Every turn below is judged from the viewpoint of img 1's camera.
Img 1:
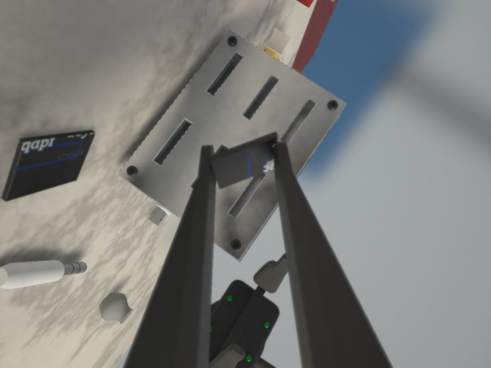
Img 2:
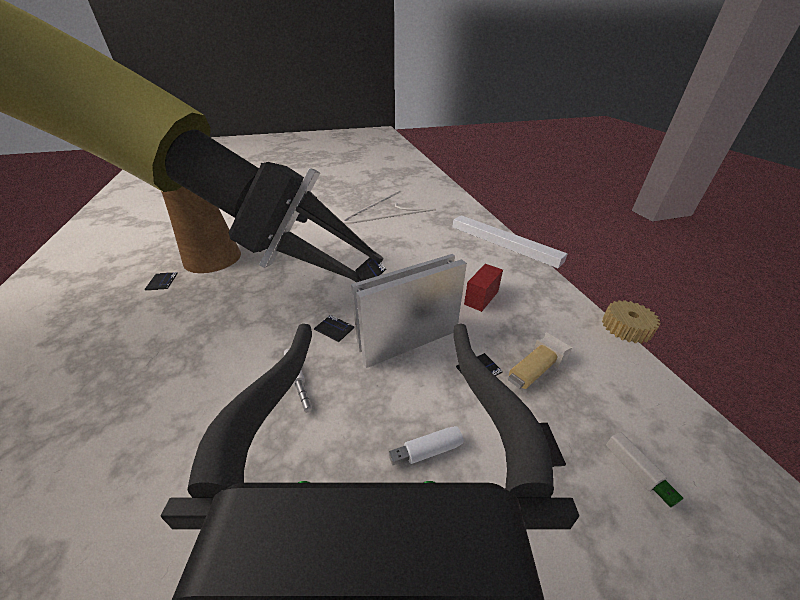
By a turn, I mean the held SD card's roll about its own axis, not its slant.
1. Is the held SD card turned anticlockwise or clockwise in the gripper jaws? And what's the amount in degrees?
anticlockwise, 19°
